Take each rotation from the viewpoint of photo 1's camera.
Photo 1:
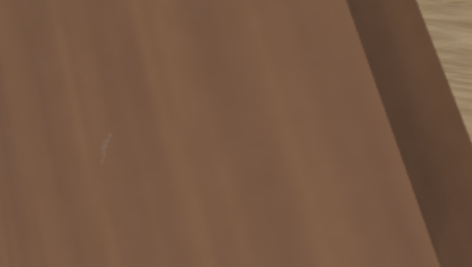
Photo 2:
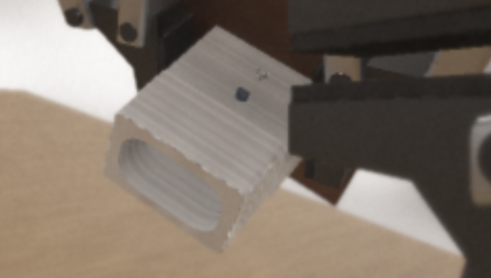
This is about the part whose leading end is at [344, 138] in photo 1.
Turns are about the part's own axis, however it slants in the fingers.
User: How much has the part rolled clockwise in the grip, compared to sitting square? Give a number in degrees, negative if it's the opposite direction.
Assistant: -18.2
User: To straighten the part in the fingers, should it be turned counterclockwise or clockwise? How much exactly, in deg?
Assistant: clockwise, 18.2°
